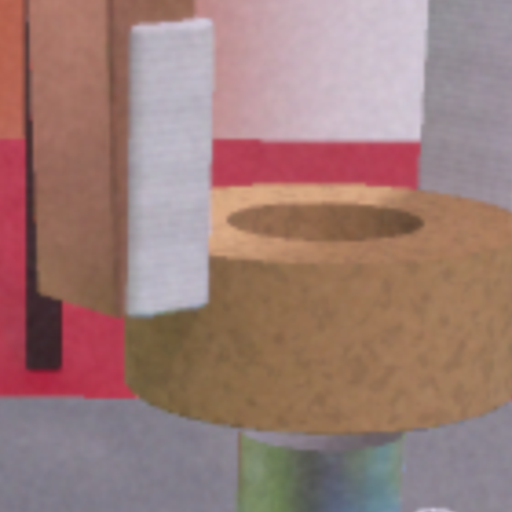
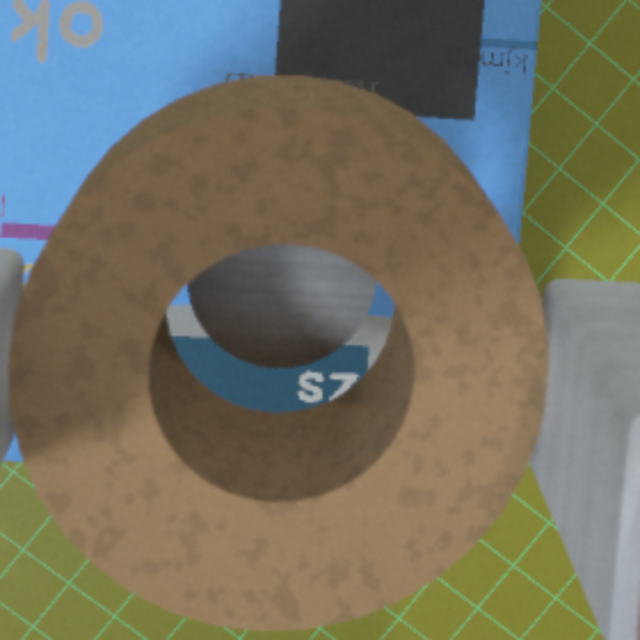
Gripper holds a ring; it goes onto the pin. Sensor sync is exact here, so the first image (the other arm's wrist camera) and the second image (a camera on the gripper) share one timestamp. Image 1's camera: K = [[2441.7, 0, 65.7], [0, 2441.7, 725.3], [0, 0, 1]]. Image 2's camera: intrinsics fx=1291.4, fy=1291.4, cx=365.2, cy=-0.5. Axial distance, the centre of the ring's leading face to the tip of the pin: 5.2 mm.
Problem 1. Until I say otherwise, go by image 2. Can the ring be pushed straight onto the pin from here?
Yes. It's lined up and straight, so slide it straight on.
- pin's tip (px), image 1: [321, 427]
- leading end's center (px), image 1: [318, 381]
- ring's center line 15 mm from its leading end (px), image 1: [323, 249]
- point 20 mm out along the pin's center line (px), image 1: [329, 252]
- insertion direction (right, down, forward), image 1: [0.00, 0.92, 0.39]
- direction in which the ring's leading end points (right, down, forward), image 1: [0.00, 0.92, 0.39]
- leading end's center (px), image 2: [281, 302]
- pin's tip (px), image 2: [281, 276]
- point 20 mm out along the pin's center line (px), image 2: [281, 348]
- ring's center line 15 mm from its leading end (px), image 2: [282, 360]
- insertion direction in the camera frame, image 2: [-0.06, -0.09, 0.99]
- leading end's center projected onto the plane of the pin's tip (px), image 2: [281, 285]
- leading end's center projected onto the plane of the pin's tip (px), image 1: [316, 425]
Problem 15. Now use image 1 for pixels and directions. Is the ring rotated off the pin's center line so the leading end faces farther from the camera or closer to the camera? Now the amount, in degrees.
0 degrees
